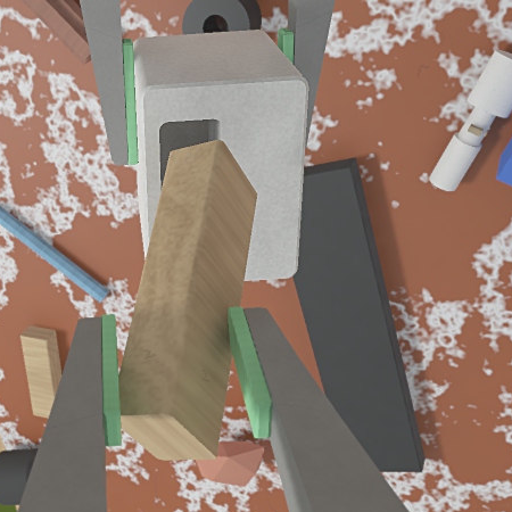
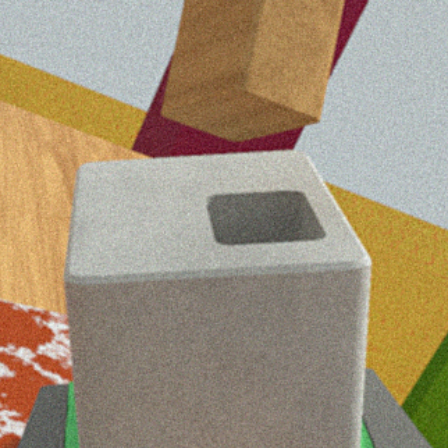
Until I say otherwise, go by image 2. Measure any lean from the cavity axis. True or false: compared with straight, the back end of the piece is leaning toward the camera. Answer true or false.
false
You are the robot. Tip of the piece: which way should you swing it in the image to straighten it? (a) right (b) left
a
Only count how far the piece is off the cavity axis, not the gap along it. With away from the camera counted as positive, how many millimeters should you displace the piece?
2.7 mm
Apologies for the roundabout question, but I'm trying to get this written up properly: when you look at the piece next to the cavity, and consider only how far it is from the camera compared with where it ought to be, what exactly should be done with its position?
Move it farther from the camera
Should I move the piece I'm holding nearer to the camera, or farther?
I should move it farther.
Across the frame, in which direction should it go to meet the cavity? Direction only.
right
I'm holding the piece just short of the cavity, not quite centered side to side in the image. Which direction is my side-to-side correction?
Rightward.
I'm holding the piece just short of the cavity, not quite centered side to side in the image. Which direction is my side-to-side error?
Leftward.
